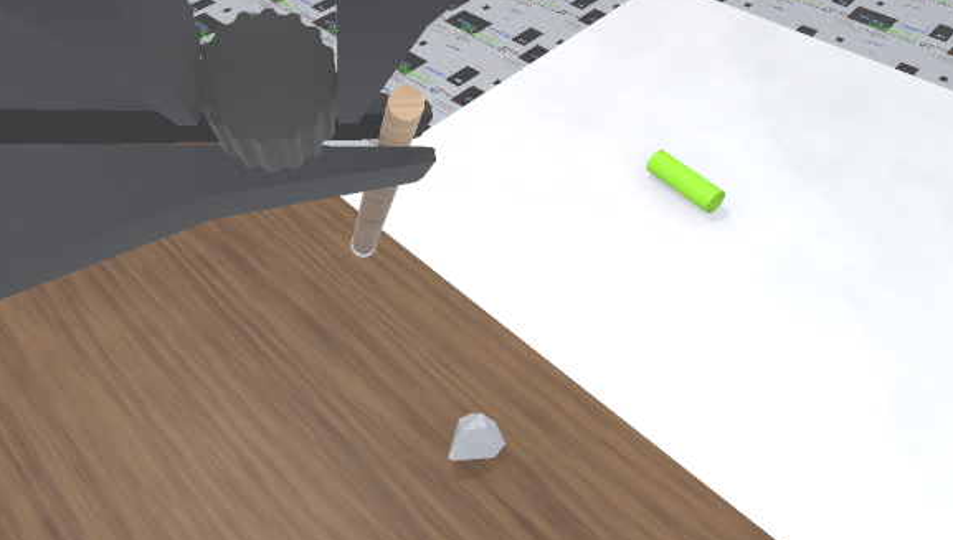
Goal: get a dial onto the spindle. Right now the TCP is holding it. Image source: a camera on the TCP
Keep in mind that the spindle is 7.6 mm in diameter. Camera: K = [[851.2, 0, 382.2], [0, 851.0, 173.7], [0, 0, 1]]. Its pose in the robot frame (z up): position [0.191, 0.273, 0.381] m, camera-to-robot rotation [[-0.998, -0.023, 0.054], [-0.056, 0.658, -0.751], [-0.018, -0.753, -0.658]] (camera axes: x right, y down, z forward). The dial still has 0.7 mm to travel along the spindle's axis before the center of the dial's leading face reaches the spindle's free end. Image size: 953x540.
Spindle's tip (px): x=406, y=102
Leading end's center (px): x=274, y=110
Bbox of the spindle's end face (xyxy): [387, 85, 424, 120]
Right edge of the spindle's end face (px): x=424, y=104
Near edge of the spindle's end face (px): x=405, y=120
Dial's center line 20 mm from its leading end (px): x=266, y=76
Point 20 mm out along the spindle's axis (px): x=417, y=64
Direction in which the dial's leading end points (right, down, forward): [-0.05, 0.23, 0.97]
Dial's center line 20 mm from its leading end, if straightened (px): x=269, y=72
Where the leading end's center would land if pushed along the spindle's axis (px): x=275, y=112

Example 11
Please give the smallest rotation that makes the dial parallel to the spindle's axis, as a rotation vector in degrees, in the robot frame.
[2, -1, 1]

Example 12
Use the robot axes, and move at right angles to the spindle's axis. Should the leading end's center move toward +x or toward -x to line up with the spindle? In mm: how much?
-x, 26.1 mm

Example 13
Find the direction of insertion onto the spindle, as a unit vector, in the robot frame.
[0.12, -0.54, -0.83]

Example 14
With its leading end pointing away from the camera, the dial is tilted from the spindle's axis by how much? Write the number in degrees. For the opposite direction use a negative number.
1.9

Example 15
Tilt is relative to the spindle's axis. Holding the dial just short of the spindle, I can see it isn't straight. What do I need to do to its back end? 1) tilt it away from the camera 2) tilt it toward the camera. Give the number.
1

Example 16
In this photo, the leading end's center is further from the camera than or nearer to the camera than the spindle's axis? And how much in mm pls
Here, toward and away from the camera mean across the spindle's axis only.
Nearer, 4.6 mm
